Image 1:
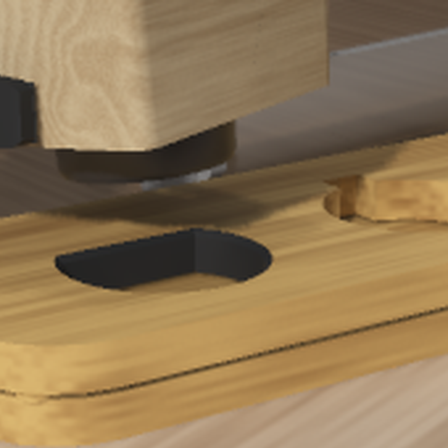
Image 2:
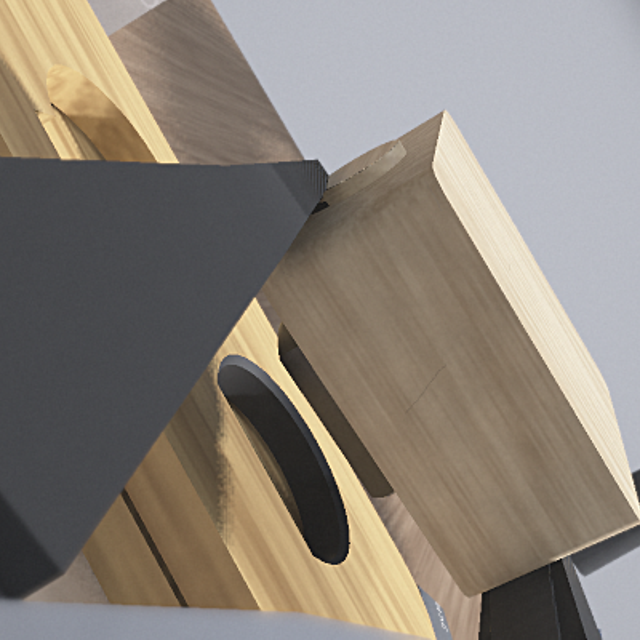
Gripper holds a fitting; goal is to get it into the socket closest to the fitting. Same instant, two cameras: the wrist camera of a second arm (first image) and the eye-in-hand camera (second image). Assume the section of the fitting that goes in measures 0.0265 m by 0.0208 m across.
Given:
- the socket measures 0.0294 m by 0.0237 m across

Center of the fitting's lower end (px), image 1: (146, 163)
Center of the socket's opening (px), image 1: (163, 258)
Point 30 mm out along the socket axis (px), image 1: (162, 39)
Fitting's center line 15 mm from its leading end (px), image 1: (135, 55)
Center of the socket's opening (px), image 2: (286, 456)
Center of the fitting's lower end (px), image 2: (335, 403)
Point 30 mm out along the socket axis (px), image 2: (478, 341)
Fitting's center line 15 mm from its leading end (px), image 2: (438, 348)
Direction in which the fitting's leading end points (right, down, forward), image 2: [-0.87, 0.47, 0.15]
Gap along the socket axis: 11 mm
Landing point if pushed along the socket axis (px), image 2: (258, 448)
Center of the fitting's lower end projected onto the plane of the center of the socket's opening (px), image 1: (147, 241)
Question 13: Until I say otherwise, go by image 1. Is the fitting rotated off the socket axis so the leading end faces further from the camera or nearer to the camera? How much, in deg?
3° nearer
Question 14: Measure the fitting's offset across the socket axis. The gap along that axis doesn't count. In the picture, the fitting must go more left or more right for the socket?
More right
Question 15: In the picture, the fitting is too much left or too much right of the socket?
Too much left
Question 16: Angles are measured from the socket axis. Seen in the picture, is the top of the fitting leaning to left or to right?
left
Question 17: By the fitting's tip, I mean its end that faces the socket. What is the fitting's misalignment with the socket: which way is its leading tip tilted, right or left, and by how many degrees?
Right, 5 degrees
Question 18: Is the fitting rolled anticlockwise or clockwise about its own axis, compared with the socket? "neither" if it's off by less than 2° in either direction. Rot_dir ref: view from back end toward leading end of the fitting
Anticlockwise
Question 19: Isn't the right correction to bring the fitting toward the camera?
Yes
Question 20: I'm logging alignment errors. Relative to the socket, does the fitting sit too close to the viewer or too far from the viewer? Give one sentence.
It sits too far from the viewer.
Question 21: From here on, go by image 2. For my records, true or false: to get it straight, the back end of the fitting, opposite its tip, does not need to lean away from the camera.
False
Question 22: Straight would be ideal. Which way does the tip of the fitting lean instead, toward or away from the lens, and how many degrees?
Away from the lens, 6°
